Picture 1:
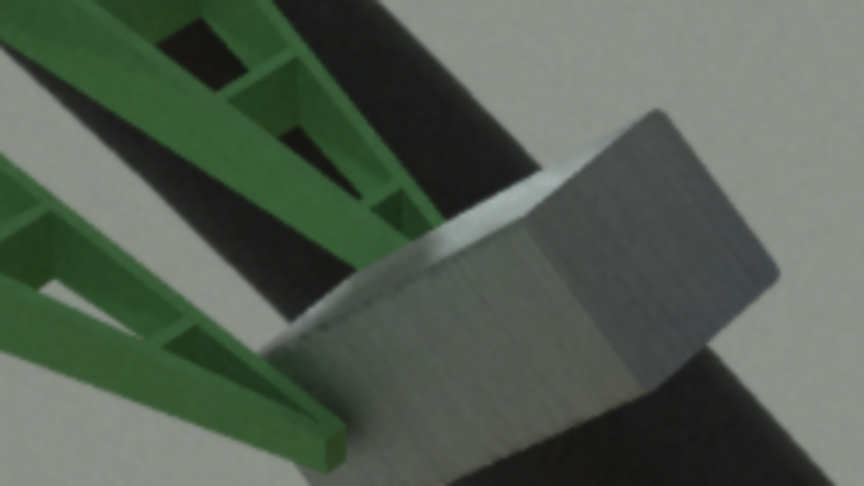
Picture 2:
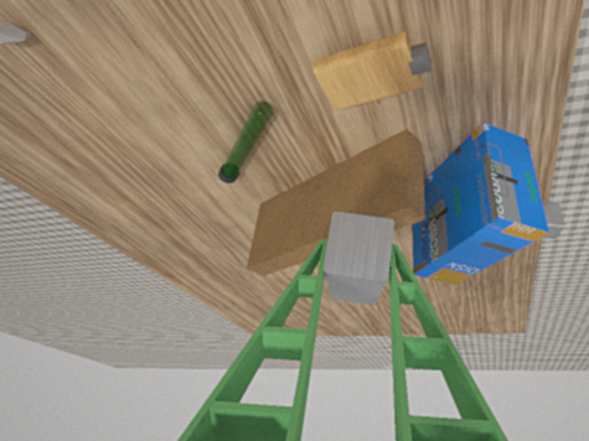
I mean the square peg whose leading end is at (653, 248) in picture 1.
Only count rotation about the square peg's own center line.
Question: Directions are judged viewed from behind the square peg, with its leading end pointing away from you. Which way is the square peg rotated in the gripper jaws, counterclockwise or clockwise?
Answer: clockwise
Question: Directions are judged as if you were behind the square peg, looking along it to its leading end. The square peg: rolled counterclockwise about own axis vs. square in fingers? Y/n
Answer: no
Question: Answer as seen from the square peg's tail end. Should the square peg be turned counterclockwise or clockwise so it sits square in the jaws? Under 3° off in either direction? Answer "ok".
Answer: counterclockwise
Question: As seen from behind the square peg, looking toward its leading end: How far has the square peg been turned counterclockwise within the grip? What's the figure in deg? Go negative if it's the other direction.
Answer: -4
